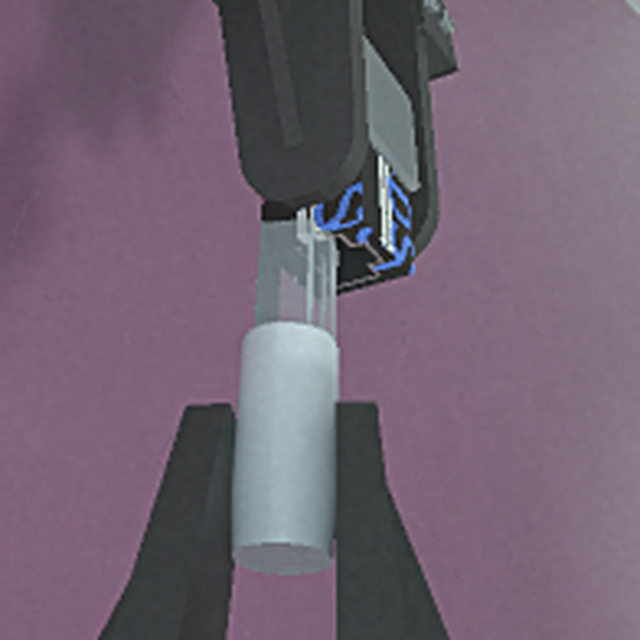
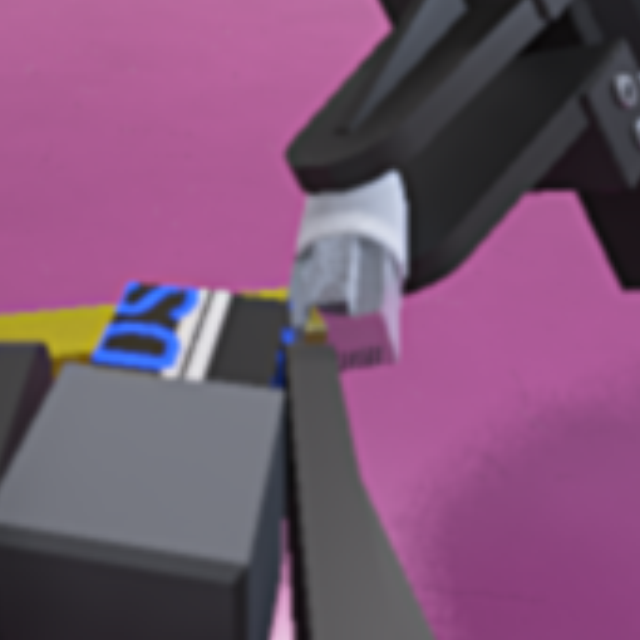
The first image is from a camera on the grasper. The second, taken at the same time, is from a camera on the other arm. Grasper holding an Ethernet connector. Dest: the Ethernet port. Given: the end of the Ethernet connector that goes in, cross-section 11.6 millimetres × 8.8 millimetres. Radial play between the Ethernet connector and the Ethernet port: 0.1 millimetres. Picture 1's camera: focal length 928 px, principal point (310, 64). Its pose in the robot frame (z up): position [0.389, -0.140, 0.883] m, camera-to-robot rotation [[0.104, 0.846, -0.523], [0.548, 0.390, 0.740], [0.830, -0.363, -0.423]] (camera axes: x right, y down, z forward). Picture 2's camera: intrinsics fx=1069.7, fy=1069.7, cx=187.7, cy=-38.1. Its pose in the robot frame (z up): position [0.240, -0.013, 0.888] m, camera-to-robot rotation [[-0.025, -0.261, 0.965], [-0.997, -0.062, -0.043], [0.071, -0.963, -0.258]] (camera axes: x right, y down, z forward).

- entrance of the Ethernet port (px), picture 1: (338, 262)
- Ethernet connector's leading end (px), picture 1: (294, 242)
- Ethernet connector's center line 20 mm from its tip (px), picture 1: (289, 382)
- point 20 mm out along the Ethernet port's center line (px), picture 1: (340, 389)
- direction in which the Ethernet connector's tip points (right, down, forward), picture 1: [0.02, -0.74, 0.67]
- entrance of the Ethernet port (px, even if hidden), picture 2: (211, 357)
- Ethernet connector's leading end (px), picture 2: (339, 346)
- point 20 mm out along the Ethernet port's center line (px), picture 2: (242, 260)
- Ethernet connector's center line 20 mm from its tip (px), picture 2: (349, 255)
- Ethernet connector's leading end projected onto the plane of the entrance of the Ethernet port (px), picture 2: (335, 371)
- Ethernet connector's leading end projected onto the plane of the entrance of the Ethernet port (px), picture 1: (295, 215)

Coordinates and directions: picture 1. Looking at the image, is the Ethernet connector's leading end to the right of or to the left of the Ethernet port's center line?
left

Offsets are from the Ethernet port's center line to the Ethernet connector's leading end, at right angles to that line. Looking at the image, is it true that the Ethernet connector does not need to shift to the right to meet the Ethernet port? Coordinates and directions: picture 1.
No

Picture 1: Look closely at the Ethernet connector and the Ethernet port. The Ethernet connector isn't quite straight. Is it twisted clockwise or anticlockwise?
clockwise

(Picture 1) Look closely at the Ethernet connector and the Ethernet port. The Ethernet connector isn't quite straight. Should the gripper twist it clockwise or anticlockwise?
anticlockwise

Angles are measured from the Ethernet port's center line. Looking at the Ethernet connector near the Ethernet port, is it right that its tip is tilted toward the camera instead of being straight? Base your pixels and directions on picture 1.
Yes

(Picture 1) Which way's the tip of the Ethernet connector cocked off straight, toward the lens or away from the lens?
Toward

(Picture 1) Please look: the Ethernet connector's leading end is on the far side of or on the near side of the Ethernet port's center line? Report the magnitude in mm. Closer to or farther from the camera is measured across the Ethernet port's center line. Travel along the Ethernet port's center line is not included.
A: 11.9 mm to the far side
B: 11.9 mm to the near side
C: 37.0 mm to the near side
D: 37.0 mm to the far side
B

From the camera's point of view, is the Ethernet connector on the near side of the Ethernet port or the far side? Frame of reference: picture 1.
The near side.
